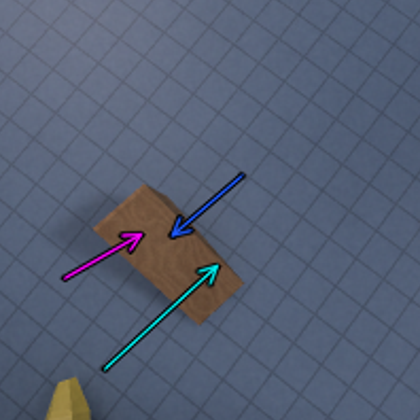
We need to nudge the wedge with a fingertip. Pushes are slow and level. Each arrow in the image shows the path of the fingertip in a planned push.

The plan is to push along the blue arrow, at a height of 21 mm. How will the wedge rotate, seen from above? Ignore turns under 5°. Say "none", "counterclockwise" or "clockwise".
none
